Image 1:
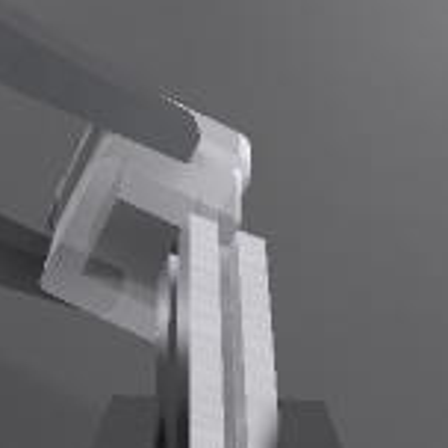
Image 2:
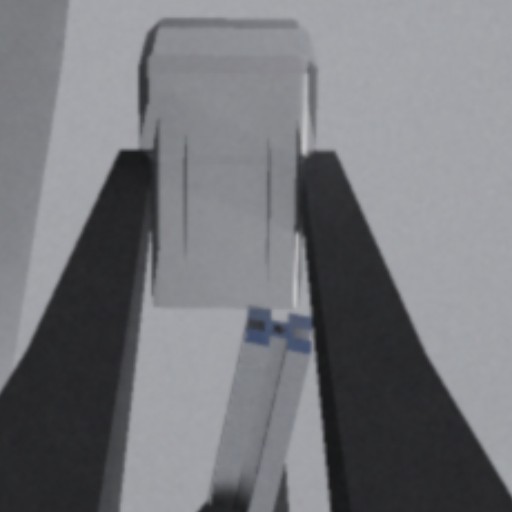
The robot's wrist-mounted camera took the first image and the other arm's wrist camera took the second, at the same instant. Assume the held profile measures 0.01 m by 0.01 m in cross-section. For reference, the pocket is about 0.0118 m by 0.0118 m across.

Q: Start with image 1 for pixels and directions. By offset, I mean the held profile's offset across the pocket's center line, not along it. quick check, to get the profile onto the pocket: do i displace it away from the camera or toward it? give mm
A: away from the camera, 5.2 mm
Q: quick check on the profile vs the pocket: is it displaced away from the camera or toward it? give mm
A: toward the camera, 5.2 mm
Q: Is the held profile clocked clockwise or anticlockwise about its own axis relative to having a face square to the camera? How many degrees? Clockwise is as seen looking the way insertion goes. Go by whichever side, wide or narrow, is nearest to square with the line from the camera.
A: Clockwise, 24°
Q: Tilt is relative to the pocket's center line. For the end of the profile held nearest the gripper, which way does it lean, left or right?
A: right
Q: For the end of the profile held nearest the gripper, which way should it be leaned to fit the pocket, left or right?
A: left
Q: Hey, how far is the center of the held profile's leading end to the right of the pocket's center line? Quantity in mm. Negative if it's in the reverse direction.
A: 9.1
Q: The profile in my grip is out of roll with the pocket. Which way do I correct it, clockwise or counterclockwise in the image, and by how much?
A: Clockwise, by 3°.
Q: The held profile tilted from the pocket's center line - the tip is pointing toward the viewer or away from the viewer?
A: Toward
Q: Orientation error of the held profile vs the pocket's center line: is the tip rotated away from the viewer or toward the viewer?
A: Toward
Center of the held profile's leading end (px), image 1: (211, 258)
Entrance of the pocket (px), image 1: (139, 255)
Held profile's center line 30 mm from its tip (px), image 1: (214, 408)
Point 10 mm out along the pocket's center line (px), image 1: (135, 283)
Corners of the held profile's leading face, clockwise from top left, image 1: (189, 212), (264, 240), (232, 302), (158, 276)
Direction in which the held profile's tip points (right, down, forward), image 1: [0.00, -0.54, 0.84]
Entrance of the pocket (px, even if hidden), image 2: (226, 275)
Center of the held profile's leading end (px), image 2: (279, 329)
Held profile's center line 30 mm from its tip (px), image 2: (243, 482)
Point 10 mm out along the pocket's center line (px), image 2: (226, 337)
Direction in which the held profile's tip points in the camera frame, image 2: [0.17, -0.91, -0.38]
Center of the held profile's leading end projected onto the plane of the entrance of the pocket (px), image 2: (280, 256)
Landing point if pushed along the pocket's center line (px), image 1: (212, 225)
